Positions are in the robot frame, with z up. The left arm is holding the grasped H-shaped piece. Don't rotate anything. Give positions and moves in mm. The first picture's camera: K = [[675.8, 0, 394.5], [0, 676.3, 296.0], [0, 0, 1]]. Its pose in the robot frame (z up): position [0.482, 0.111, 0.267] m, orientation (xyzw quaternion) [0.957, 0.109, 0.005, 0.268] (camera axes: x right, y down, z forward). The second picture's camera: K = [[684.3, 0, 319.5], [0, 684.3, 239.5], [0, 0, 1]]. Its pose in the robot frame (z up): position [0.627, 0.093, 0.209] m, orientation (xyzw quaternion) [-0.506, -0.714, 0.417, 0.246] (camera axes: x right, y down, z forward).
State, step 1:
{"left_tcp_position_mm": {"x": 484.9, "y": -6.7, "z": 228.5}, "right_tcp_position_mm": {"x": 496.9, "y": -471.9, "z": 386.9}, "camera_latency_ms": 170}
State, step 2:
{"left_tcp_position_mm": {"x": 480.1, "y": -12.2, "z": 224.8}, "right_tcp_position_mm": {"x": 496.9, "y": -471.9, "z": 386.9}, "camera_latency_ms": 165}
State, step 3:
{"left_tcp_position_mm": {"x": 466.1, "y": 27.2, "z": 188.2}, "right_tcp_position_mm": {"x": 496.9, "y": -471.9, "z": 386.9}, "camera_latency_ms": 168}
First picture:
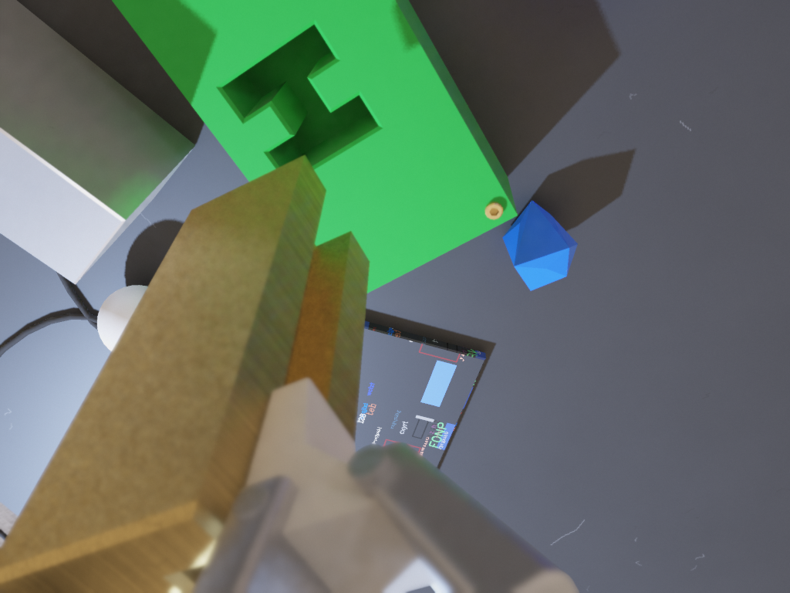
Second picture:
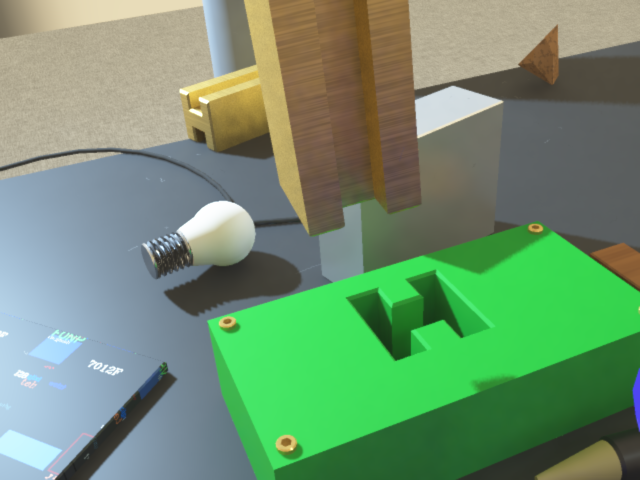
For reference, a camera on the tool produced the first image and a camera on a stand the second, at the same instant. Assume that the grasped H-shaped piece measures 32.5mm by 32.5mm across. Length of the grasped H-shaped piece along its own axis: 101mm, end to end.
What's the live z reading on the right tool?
386.9 mm
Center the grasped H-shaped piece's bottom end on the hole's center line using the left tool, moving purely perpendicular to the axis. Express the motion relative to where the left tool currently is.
{"x": -5.6, "y": 19.6, "z": 0.0}
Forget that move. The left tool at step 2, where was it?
{"x": 480.1, "y": -12.2, "z": 224.8}
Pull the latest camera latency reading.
168 ms
